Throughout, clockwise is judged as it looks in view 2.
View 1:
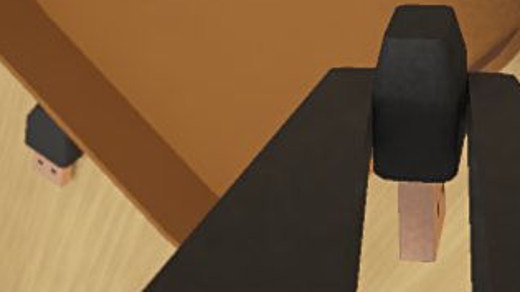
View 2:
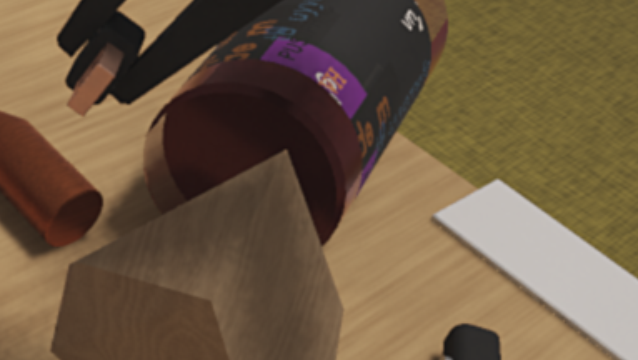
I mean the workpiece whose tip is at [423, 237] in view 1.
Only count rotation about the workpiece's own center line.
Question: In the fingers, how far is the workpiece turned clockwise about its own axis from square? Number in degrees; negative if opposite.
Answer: -6
